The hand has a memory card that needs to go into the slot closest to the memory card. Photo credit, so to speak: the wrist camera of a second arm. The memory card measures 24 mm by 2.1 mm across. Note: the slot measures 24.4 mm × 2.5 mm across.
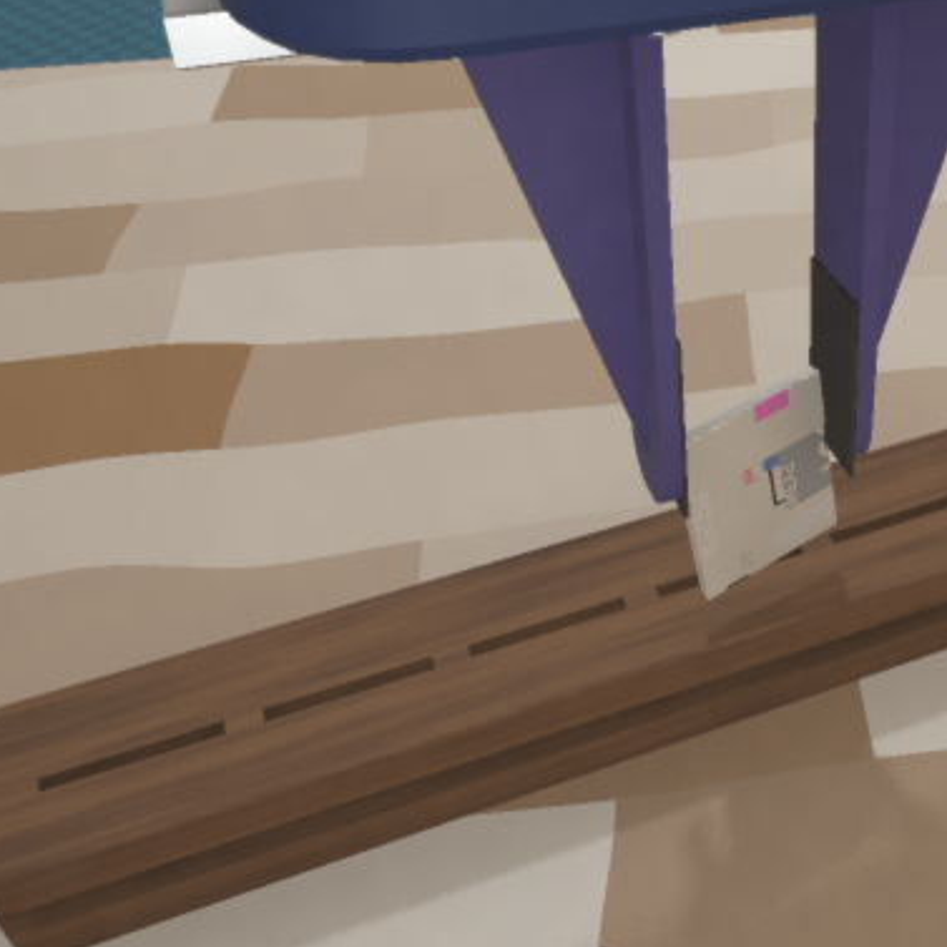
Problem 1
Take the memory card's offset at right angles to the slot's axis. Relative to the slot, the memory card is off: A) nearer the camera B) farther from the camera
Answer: A
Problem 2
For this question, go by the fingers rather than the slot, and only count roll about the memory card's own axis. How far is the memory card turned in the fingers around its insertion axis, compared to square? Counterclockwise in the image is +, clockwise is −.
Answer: 13°
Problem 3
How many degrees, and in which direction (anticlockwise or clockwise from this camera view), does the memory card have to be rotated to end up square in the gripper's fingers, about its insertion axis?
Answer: 13°, clockwise
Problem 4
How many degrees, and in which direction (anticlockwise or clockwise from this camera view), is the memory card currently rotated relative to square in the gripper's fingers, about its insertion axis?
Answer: 13°, anticlockwise
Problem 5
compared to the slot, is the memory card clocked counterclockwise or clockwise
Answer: counterclockwise
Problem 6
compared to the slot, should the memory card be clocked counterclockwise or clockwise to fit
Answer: clockwise
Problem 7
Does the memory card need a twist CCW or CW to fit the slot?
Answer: It needs a 13° twist CW.
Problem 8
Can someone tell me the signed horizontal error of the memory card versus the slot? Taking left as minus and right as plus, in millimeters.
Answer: +6.4 mm
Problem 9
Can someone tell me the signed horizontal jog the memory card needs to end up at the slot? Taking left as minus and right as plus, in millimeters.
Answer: -6.4 mm
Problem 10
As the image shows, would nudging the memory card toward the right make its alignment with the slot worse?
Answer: Yes
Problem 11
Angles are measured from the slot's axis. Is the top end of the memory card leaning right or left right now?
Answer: Left
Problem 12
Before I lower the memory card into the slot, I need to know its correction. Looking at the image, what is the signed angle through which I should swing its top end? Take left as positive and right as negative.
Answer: -5°
